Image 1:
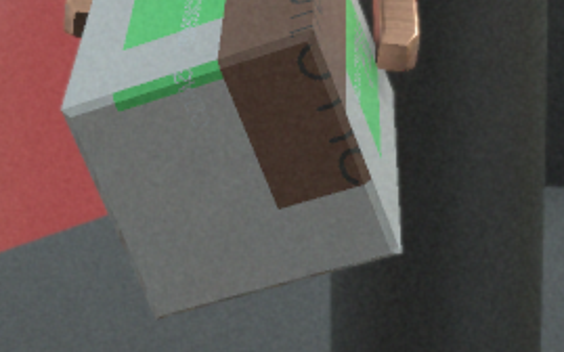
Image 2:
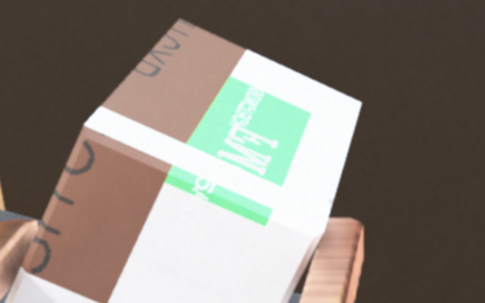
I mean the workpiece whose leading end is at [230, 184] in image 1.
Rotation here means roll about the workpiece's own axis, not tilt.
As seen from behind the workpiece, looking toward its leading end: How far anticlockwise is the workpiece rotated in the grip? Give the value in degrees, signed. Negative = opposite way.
-27
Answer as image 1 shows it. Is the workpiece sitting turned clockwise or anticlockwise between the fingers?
Anticlockwise
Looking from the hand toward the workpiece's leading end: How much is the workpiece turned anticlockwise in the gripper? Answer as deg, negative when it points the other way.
-27
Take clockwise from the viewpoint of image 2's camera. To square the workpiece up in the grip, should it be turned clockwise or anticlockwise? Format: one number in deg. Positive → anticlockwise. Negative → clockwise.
27
